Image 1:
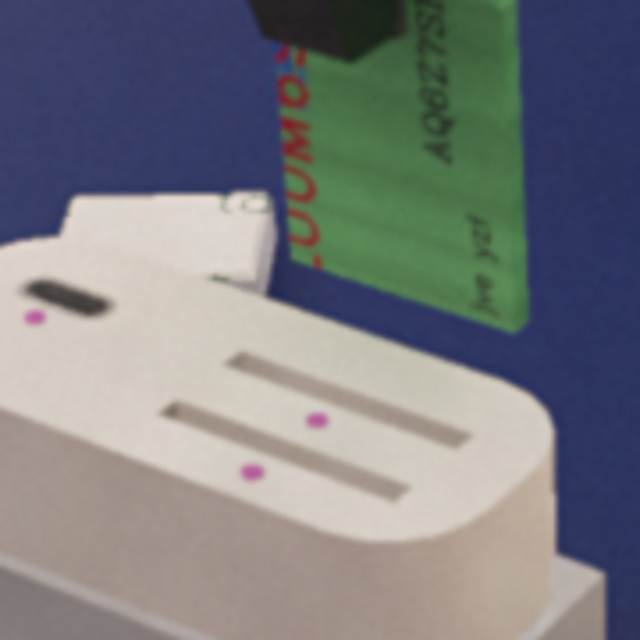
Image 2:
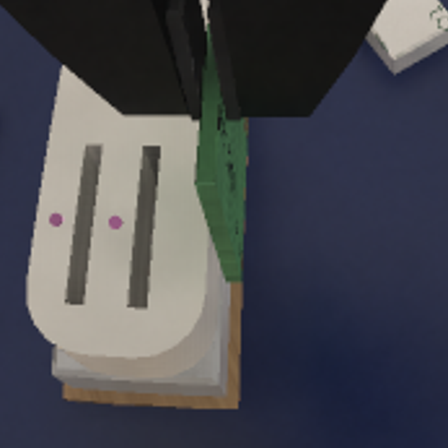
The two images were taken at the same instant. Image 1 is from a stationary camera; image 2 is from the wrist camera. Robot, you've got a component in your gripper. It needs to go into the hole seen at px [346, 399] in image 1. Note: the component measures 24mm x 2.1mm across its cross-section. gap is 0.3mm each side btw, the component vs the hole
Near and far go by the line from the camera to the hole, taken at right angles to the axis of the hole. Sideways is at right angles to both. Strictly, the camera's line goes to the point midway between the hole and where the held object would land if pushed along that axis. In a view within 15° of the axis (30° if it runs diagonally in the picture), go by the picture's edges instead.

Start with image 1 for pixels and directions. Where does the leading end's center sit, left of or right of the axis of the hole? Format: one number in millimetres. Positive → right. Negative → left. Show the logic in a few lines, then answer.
Leading end at (408, 291), hole at (346, 399)
Gap along the axis ≈ 2.8 mm
Pushed straight in, it lands at (409, 318)
Its miss has a component of 66.9 px right
Scale that way ≈ 11.54 px/mm
Offset = 66.9 / 11.54 = 5.8 mm
Answer: 5.8
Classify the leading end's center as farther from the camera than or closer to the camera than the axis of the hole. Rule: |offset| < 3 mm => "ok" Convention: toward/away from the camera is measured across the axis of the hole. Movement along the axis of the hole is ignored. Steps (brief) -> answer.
Image 1: leading end at (408, 291), hole at (346, 399)
Image 2: leading end at (237, 199), hole at (144, 224)
Let g be the gap along the axis, d the offset away from image 1's camera, and s the offset to the right in image 1
s ≈ 5.8 mm
In image 1 it looks 9.2 mm out along the axis: 0.83 g + 0.56 d - 0.01 s = 9.2
In image 2 it looks 13.0 mm across the axis (right is positive): 0.99 d + 0.12 s = 13.0
Solving: g = 2.8 mm, d = 12.4 mm
Answer: Farther
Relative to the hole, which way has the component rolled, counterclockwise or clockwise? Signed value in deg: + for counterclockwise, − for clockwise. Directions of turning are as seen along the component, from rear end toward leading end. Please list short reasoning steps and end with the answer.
Across its leading end, its midline runs from (299, 255) to (521, 329)
Matched to the hole, that would run from (299, 255) to (521, 329)
So it's rolled about 0°
Answer: 0
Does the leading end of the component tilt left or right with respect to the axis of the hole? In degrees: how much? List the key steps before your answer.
Leading end at (408, 291)
20 mm back along its center line: (396, 93)
If it were straight, that would be at (400, 93)
The difference has a component of 3.4 px left
At about 11.8 px/mm, that's 3.4 / 11.8 = 0.3 mm
Its rear end leans asin(0.3 / 20) = 1° that way, so its leading end points right
Answer: Right, 1 degree
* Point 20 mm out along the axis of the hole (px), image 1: (335, 198)
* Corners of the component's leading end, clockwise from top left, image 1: (291, 260), (306, 250), (528, 323), (515, 334)
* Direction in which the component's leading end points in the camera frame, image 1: [-0.02, 0.84, 0.54]
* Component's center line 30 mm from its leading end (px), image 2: (214, 87)
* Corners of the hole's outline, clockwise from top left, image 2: (142, 145), (161, 146), (147, 308), (127, 307)
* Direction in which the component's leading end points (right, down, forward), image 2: [0.00, 0.56, 0.83]
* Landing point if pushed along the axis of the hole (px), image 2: (238, 207)
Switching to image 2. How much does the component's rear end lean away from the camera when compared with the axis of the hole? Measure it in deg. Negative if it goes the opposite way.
1
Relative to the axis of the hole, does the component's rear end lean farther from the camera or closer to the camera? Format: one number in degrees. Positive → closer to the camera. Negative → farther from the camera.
-1
